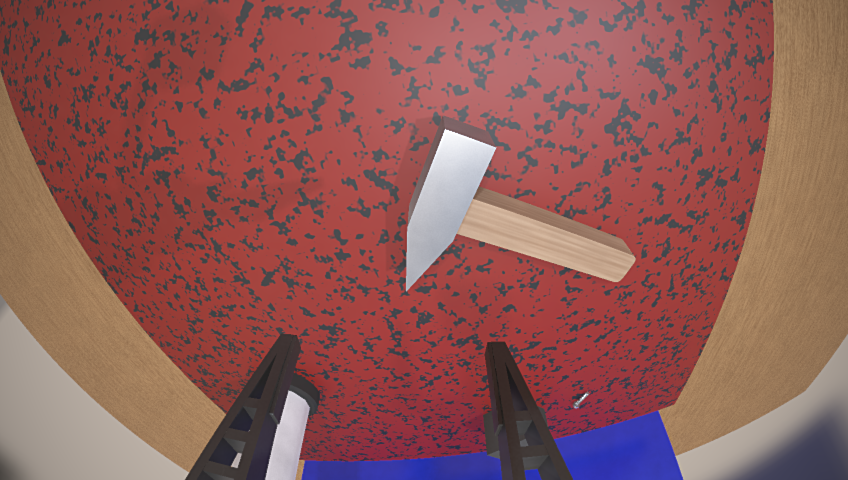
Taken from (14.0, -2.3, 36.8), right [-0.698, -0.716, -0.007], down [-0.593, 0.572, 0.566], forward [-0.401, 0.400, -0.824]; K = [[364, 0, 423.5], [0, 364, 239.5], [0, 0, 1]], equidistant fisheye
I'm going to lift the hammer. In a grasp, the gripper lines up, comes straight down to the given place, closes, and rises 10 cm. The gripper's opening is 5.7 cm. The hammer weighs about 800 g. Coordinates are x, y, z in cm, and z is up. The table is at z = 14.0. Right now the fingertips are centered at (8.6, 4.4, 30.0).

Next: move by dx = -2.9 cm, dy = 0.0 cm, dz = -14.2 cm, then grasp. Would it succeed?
Yes

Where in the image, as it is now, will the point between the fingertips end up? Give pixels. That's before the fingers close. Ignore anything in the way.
(441, 191)

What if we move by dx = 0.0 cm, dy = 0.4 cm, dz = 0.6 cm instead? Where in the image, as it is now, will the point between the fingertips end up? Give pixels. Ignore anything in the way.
(380, 367)

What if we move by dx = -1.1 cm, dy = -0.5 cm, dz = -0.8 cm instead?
(428, 337)

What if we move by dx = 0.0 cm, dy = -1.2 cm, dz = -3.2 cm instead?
(420, 259)

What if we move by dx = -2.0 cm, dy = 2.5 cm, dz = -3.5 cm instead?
(393, 330)
